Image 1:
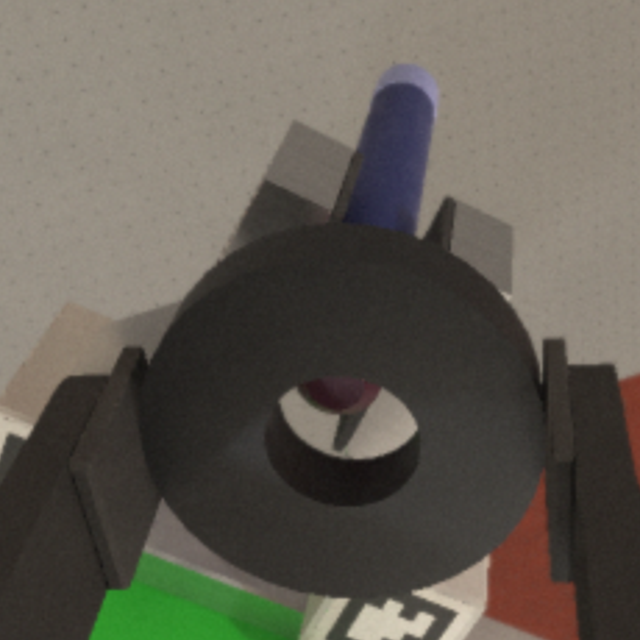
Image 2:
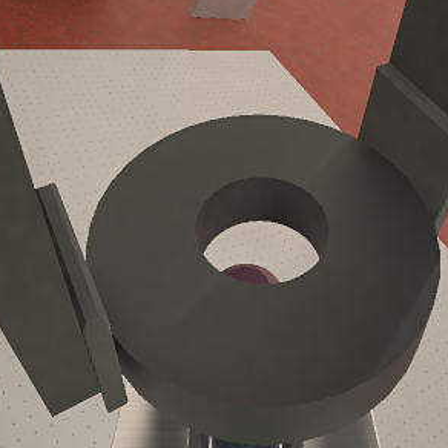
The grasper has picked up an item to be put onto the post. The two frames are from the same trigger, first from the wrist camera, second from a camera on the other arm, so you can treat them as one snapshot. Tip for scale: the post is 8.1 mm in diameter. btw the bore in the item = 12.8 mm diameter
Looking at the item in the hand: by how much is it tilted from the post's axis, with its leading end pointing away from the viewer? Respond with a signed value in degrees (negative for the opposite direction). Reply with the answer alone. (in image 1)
0
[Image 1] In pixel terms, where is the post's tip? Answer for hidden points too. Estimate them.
(335, 385)
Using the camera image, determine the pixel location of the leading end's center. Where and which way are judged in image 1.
(352, 398)
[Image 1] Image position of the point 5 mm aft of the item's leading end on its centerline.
(345, 429)
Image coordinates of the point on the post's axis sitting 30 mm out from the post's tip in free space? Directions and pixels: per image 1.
(277, 622)
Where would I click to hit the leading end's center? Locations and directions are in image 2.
(260, 269)
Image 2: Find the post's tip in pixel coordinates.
(245, 287)
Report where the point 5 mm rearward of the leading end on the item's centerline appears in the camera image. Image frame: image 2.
(261, 239)
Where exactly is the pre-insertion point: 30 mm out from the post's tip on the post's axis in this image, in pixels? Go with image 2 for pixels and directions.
(245, 47)
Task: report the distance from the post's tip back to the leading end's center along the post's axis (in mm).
2.1 mm
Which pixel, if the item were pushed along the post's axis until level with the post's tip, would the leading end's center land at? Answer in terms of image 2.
(260, 281)
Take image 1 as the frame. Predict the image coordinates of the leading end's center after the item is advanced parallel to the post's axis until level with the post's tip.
(355, 386)
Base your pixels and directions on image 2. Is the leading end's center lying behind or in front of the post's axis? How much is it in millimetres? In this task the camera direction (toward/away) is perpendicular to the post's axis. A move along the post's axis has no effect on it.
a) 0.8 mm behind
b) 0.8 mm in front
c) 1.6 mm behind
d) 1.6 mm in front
a
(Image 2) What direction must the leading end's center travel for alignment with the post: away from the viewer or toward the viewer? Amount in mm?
Toward, 0.8 mm
